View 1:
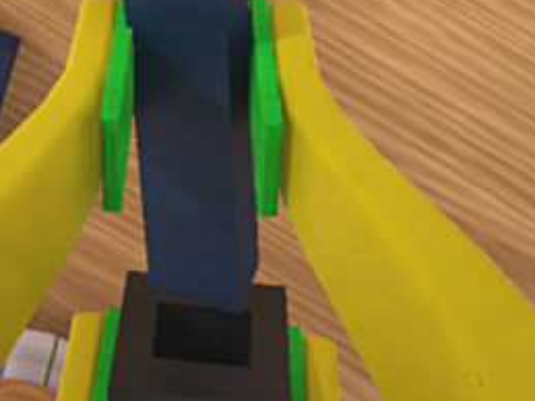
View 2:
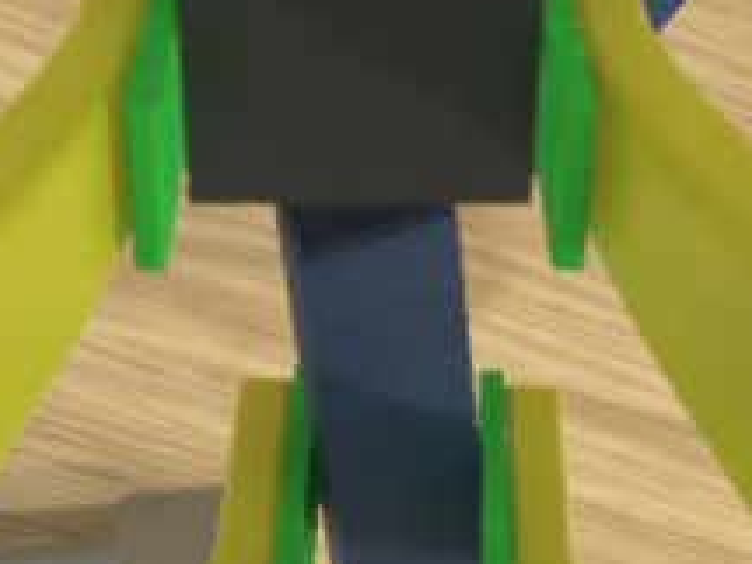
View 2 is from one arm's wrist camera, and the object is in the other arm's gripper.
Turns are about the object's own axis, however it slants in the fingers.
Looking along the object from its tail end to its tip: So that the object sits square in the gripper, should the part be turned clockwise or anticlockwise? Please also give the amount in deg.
Anticlockwise, 20°
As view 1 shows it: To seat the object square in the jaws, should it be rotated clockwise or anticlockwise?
Anticlockwise
